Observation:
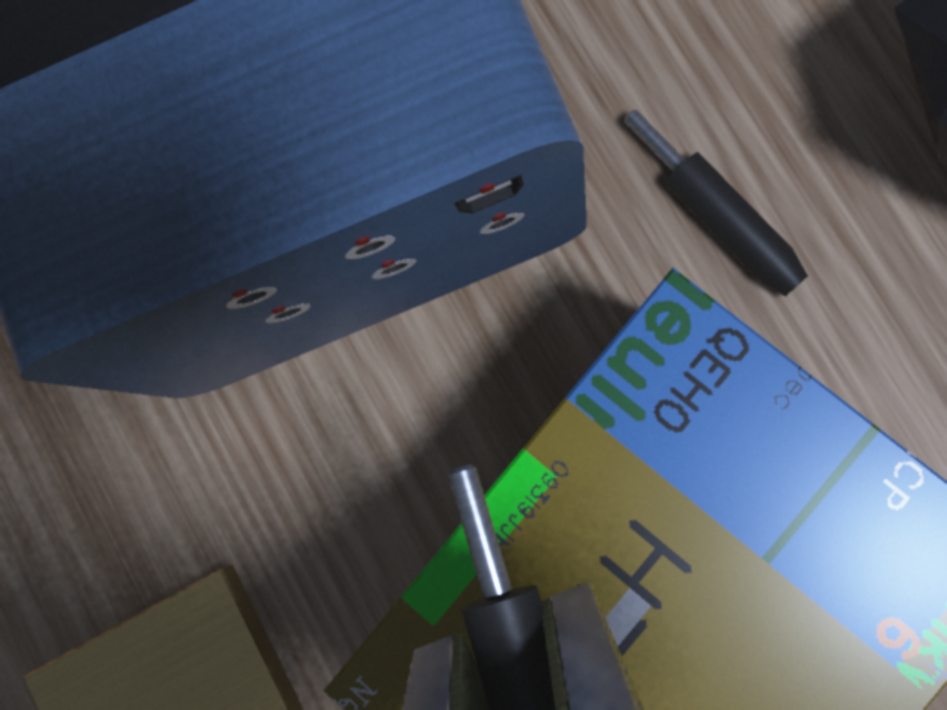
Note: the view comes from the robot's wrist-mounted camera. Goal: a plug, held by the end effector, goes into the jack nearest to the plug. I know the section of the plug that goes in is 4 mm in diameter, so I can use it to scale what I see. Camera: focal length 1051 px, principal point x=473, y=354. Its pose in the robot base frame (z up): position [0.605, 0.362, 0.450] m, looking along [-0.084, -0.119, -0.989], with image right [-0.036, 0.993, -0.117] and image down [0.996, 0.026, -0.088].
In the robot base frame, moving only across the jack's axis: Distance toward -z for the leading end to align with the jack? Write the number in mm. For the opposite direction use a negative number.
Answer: -5.5

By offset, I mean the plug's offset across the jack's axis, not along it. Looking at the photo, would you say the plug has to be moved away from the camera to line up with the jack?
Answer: No

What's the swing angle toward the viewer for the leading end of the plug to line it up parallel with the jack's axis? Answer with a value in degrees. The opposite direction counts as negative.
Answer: -1

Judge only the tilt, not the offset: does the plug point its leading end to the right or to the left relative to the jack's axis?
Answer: Right

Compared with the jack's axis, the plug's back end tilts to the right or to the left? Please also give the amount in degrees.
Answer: Left, 5 deg

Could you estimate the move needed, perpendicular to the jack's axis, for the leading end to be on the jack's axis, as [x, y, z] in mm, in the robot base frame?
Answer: [-0.1, 0.2, 5.5]

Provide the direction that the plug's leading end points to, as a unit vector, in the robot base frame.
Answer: [-0.95, -0.32, 0.01]

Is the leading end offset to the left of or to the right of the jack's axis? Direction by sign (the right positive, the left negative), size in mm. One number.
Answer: 0.5

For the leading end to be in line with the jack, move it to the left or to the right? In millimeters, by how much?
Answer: Left, 0.5 mm
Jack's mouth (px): x=370, y=247
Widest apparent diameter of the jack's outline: 32 px
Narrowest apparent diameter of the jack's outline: 8 px
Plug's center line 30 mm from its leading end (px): x=525, y=686
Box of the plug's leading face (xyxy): [450, 464, 470, 470]
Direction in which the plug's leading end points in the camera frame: [-0.29, -0.95, 0.11]
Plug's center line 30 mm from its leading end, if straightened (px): x=544, y=680
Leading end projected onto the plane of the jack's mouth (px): x=377, y=255
